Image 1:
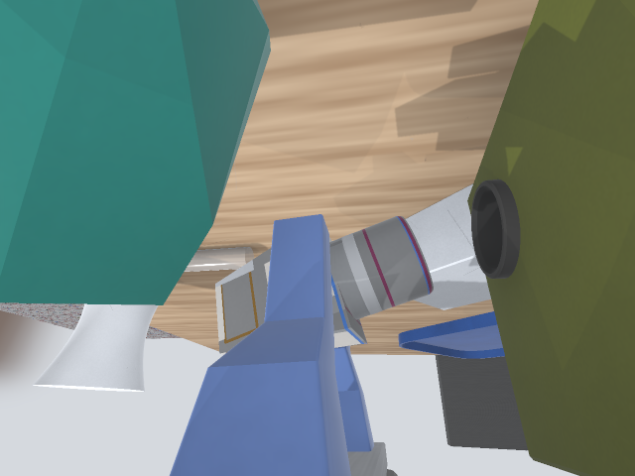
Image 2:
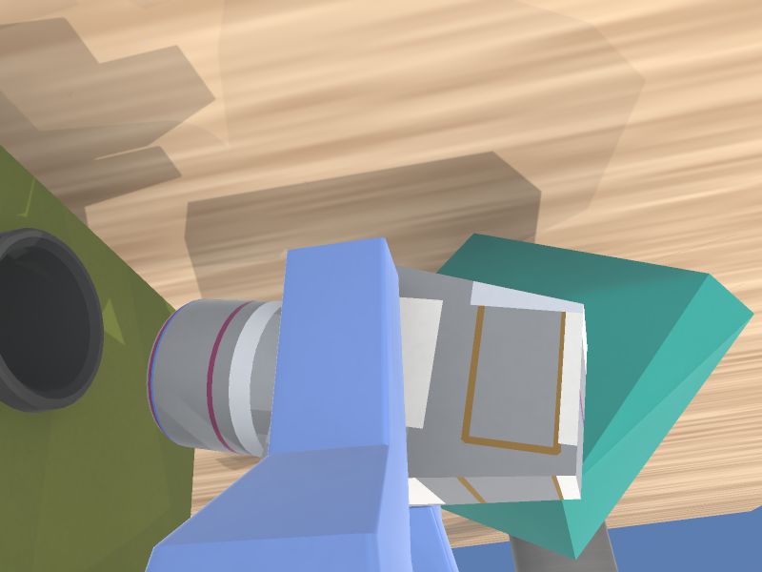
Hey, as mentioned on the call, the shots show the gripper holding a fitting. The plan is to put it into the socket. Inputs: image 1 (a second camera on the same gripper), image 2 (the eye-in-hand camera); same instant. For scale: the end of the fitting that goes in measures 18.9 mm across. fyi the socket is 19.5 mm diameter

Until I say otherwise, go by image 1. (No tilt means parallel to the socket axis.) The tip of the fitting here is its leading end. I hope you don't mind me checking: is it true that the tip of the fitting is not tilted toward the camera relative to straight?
Yes
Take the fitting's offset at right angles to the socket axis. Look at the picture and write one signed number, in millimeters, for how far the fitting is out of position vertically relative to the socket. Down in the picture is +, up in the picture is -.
+4.5 mm
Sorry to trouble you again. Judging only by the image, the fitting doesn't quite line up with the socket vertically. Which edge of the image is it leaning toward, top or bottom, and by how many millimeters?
Bottom, 4.5 mm
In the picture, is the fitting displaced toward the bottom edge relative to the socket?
Yes
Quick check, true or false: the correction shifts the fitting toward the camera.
False
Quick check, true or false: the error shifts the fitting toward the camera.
True
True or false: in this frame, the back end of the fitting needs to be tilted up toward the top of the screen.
True
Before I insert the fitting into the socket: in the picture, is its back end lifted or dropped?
Dropped
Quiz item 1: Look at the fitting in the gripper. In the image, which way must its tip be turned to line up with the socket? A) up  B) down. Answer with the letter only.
B
